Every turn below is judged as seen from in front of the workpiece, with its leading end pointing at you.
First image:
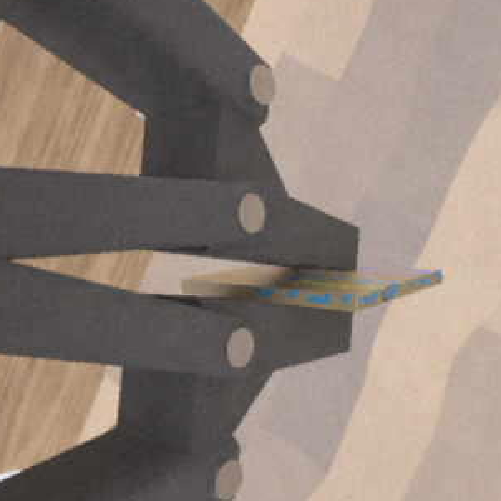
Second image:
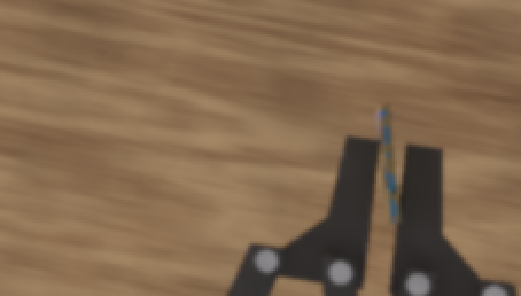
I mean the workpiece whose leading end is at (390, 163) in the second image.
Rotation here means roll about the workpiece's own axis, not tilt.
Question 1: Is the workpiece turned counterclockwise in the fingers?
Yes

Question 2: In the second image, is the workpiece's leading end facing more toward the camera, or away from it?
Toward

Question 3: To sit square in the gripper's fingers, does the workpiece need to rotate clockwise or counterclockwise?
Clockwise
